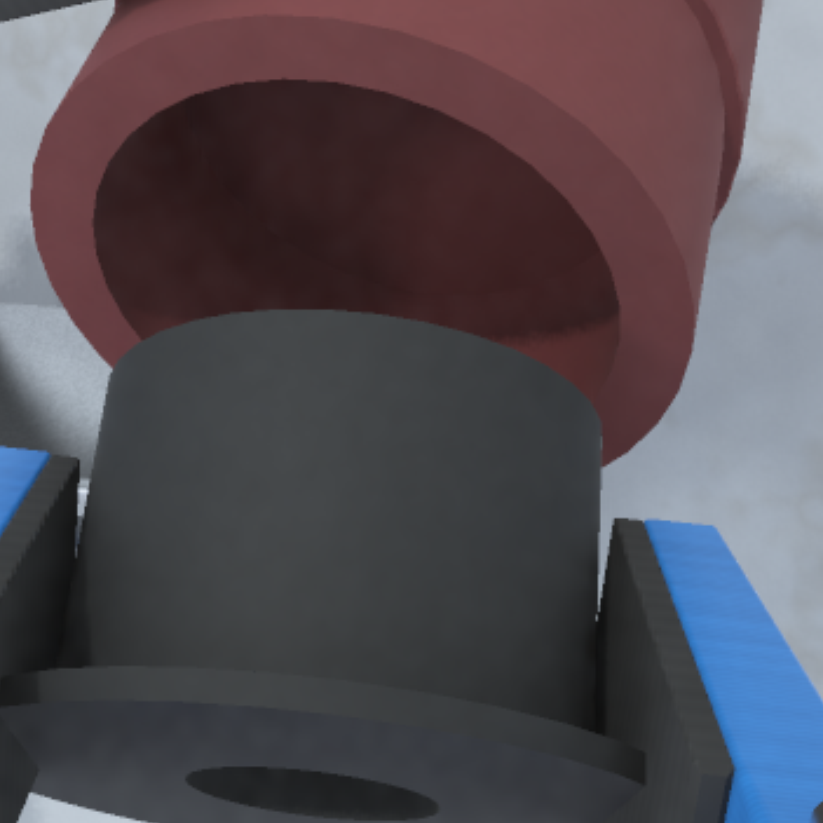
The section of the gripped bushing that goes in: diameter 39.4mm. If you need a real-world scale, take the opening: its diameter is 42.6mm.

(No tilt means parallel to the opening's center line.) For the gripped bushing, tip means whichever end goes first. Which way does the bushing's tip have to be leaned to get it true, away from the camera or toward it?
Away

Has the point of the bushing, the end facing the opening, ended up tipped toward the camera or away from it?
Toward the camera

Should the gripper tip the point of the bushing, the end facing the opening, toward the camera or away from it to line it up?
Away from it

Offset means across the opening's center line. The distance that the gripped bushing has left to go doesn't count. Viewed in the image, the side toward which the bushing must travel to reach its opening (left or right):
Left

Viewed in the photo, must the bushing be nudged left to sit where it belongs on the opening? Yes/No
Yes

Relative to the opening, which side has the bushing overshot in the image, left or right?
Right

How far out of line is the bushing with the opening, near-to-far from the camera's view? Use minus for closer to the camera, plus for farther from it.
+7.7 mm

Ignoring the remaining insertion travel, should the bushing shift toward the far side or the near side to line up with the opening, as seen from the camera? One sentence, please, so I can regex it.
It should shift toward the near side.

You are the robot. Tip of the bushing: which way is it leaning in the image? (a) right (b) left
b

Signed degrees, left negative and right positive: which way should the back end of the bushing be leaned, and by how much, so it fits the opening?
-11.6°
